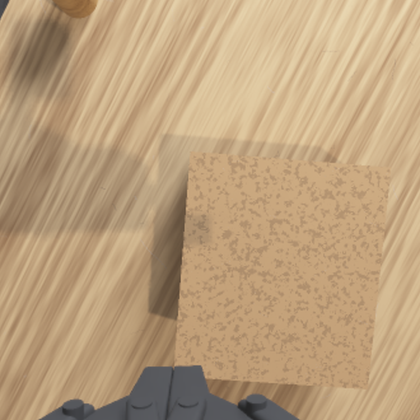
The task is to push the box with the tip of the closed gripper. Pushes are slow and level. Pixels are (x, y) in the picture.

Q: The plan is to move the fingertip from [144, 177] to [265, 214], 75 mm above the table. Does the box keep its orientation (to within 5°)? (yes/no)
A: no
